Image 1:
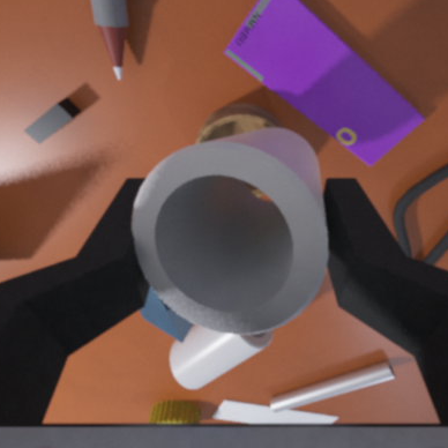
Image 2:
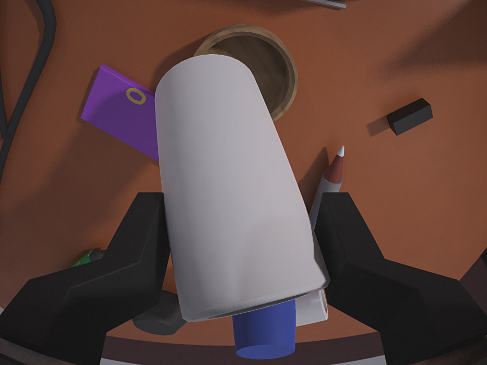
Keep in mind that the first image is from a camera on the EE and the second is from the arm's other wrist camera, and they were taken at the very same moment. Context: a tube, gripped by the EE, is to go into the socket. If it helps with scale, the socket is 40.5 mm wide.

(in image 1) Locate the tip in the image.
[273, 172]

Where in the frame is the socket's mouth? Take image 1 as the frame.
[241, 160]

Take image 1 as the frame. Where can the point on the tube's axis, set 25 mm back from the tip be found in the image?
[264, 184]

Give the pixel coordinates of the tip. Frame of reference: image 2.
[206, 96]

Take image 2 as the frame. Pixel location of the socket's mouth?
[242, 82]

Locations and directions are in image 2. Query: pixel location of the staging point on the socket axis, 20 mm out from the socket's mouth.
[242, 100]

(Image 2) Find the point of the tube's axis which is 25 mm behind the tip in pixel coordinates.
[217, 146]

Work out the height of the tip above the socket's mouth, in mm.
12.3

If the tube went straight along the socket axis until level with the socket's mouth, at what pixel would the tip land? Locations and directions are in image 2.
[209, 85]

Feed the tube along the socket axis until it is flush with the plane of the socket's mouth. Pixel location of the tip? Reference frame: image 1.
[270, 158]

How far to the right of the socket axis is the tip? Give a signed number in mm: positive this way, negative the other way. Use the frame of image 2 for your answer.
-13.7

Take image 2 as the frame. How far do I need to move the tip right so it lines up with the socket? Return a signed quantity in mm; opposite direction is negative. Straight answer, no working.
+13.7

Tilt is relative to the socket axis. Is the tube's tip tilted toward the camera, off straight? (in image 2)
Yes.

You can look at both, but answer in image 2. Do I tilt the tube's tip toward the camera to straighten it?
No.

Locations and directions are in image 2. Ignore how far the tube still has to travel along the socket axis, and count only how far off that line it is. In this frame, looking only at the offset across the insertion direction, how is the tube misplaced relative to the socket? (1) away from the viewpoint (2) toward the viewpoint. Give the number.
1

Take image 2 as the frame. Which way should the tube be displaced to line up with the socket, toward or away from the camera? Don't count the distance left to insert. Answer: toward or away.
toward

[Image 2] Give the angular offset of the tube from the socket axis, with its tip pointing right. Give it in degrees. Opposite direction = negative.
-17.3

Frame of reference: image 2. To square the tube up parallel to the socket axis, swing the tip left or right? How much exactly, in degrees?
17.3° right

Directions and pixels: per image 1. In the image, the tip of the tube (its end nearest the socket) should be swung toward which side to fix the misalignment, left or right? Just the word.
left

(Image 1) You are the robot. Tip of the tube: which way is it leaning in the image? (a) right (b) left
a

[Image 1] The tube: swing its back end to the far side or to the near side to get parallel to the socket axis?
Far side
